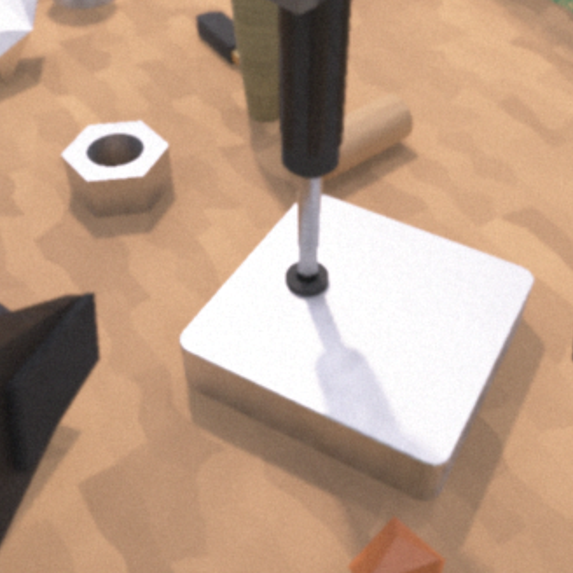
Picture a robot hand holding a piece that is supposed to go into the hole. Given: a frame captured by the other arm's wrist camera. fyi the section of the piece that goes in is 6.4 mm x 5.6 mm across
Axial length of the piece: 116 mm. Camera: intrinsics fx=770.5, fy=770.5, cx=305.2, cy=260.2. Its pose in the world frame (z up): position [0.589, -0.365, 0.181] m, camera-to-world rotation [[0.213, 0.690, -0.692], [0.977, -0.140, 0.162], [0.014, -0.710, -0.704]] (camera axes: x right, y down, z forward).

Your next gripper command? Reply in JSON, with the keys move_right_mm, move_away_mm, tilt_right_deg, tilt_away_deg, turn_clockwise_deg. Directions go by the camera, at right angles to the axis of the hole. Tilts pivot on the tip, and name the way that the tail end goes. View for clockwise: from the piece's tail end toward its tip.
{"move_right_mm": -0.1, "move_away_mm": -0.2, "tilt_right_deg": 0, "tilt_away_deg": 0, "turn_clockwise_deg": 0}

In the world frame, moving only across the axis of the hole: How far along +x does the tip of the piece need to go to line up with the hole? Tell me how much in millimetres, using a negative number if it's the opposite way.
0.1

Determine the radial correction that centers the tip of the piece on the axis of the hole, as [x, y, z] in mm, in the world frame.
[0.1, -0.1, 0.0]

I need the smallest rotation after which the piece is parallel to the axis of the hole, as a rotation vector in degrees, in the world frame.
[0, 0, 0]

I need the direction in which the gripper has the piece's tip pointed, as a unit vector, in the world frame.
[0.00, 0.00, -1.00]
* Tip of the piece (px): (307, 269)
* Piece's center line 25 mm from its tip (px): (309, 203)
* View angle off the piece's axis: 44.7°
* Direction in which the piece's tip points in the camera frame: [-0.02, 0.71, 0.70]
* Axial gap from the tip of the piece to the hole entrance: 2.2 mm
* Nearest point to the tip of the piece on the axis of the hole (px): (307, 269)
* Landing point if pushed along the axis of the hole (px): (307, 274)
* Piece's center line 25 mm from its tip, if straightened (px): (309, 203)
